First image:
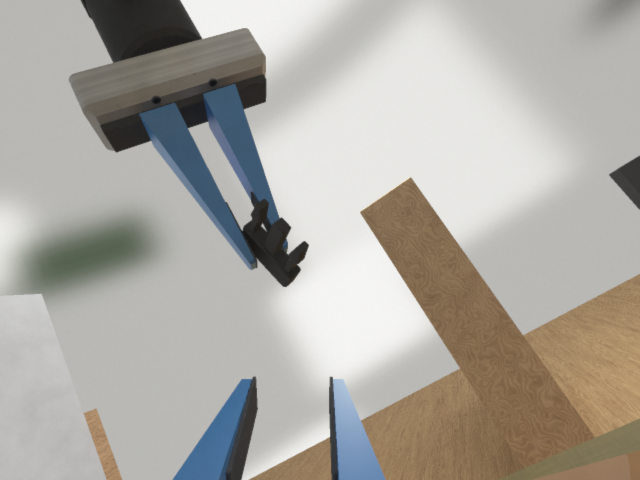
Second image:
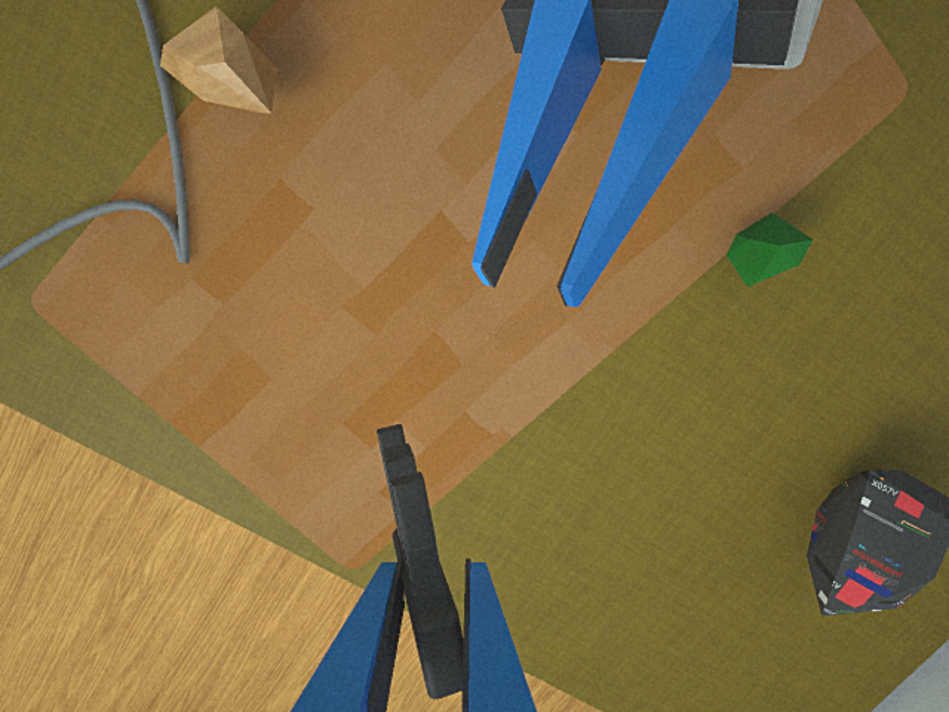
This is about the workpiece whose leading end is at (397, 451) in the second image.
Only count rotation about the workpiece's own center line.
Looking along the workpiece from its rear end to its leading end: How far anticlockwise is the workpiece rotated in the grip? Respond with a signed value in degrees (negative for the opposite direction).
-15
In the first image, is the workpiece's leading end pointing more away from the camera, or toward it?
Toward
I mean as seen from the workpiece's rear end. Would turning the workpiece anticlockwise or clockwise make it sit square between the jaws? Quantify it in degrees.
15° anticlockwise
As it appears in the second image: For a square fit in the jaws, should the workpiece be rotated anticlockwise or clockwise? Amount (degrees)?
15° clockwise
